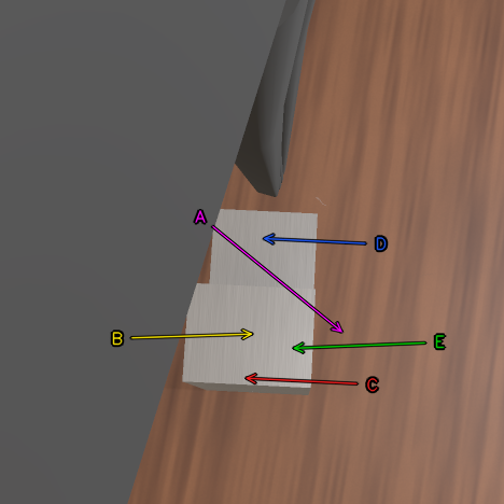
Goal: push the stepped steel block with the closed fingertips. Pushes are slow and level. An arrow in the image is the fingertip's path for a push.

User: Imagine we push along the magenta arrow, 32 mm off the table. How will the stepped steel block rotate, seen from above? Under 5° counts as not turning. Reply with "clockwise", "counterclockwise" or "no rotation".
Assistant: clockwise
